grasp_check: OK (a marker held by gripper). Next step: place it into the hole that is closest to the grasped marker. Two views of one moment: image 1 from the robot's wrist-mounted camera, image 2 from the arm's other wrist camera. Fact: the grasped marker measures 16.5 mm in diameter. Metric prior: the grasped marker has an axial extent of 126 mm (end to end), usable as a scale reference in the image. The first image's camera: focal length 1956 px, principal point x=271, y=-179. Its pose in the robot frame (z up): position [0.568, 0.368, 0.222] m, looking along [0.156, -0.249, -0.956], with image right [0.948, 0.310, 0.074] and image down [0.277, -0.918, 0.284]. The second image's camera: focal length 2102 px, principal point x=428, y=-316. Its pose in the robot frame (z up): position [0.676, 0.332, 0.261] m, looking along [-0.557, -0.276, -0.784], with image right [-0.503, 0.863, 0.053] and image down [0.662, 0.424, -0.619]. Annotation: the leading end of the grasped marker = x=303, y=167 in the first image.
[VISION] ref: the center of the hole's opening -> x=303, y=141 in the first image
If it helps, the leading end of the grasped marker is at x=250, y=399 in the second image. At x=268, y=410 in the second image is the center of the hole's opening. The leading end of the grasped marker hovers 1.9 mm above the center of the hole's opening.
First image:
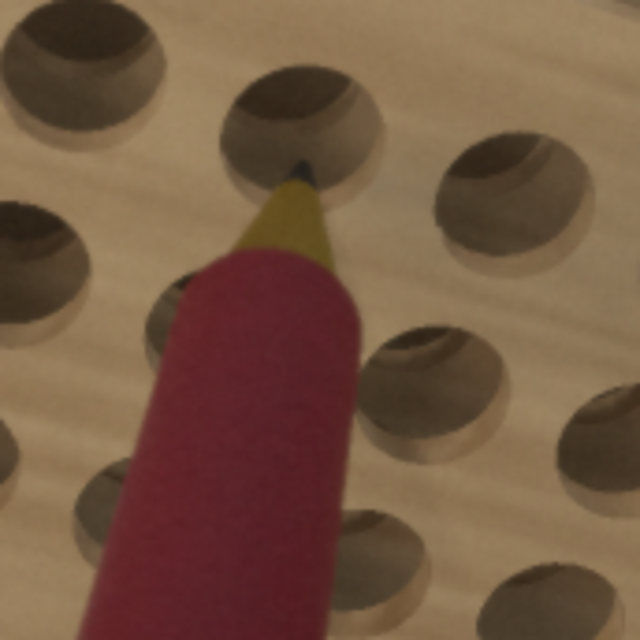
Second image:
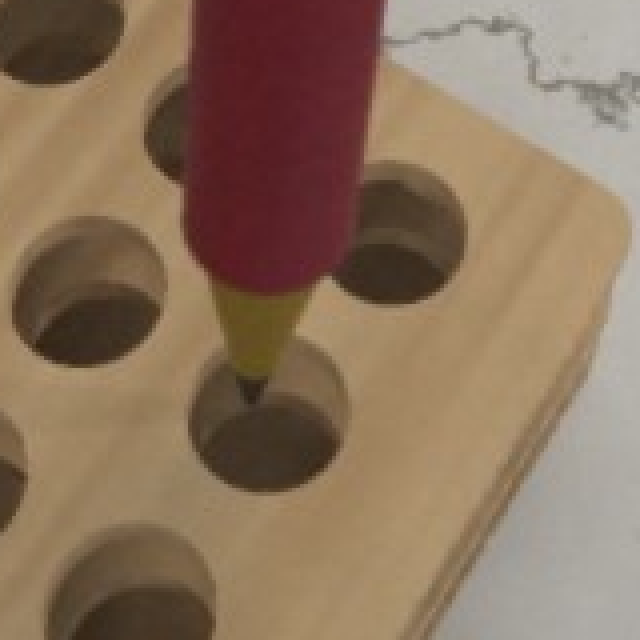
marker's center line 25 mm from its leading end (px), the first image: x=278, y=288
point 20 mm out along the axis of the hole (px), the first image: x=322, y=236
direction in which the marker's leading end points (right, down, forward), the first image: [0.11, -0.27, 0.96]
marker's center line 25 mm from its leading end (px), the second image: x=263, y=265
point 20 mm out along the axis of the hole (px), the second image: x=266, y=339
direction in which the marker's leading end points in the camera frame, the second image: [-0.11, 0.74, 0.66]
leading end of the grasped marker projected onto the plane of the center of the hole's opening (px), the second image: x=250, y=405
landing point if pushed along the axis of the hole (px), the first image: x=302, y=158
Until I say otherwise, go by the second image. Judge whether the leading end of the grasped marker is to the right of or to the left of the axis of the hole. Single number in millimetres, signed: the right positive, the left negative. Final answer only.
-1.8
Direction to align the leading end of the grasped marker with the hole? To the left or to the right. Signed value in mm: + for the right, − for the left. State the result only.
1.8
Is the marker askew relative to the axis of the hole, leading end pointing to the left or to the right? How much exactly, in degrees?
4° left
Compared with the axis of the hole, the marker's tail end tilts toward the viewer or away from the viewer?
away
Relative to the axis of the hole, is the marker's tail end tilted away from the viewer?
yes
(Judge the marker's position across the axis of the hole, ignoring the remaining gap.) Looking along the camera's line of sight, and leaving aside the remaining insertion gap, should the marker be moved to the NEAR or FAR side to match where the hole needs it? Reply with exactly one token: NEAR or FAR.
NEAR
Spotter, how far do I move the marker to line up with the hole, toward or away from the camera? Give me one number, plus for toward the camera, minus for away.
+0.6 mm
